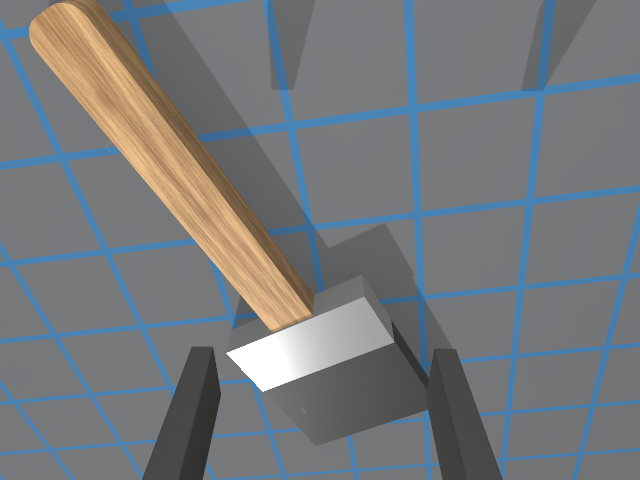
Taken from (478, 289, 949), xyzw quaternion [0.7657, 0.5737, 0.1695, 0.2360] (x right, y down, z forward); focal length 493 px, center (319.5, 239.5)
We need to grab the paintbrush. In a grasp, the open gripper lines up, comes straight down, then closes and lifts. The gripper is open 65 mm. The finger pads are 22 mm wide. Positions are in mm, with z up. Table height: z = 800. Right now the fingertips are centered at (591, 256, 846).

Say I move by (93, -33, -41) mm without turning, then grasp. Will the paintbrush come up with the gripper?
No

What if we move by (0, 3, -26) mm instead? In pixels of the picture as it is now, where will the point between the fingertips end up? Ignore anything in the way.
(331, 313)

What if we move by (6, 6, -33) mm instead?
(344, 309)

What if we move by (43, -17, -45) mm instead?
(313, 363)
